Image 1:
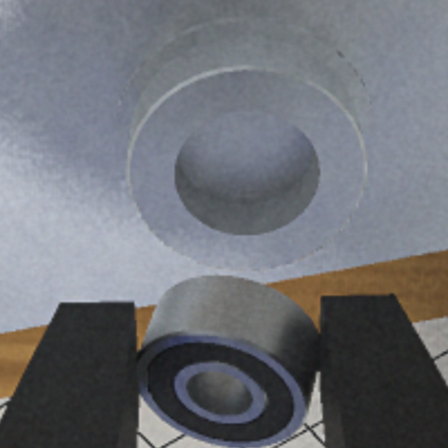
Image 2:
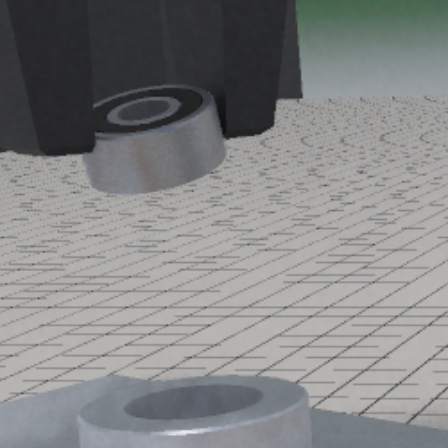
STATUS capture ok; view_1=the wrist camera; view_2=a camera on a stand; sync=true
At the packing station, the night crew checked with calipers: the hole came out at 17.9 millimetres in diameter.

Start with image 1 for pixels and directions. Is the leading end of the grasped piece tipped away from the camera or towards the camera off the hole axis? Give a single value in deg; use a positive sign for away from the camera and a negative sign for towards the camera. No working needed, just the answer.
-10
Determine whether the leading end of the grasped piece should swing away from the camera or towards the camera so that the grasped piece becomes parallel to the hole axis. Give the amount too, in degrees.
away, 10°
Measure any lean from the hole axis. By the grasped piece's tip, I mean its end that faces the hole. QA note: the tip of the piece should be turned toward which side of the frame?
Left
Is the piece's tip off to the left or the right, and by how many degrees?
The right, 15°
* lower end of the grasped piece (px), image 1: (237, 336)
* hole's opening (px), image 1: (247, 175)
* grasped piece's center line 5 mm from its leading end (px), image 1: (225, 374)
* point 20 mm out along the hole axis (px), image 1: (252, 270)
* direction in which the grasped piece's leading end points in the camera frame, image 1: [0.23, -0.64, 0.73]
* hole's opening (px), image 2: (194, 401)
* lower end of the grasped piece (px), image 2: (157, 164)
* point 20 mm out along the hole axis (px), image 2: (180, 251)
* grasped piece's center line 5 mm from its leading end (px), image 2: (148, 128)
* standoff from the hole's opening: 31.3 mm
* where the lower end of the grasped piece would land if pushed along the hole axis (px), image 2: (180, 404)
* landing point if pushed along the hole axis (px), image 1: (231, 174)
